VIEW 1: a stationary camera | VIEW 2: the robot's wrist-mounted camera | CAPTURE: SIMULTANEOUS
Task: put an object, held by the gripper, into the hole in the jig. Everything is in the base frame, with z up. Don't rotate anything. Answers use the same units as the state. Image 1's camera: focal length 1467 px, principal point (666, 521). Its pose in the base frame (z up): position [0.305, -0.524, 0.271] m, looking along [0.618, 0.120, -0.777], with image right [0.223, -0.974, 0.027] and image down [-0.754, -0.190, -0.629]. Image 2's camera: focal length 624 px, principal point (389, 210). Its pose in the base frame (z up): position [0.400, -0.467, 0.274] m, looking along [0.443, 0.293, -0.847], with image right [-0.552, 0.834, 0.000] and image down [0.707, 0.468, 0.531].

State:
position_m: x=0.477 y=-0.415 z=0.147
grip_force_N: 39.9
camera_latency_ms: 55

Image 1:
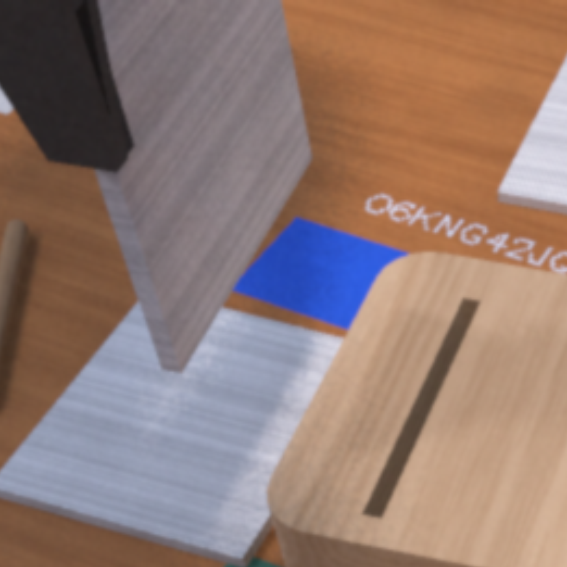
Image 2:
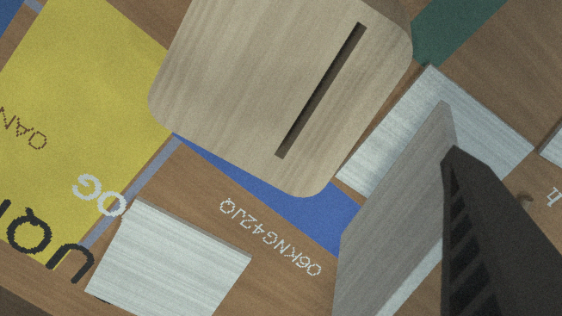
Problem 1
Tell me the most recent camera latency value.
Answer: 55 ms
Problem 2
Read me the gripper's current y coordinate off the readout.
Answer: -0.415
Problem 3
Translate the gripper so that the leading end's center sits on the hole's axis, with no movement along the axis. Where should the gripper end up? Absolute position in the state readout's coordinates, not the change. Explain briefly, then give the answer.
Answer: Now at x=0.477 y=-0.415 z=0.147
Move by x=0.002 y=-0.029 z=0.000
x: 0.477 + 0.002 = 0.479
y: -0.415 - 0.029 = -0.444
z: 0.147 + 0.000 = 0.147
So: x=0.479 y=-0.444 z=0.147
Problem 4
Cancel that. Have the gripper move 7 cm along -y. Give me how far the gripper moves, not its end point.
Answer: x=0.000 y=-0.070 z=0.000
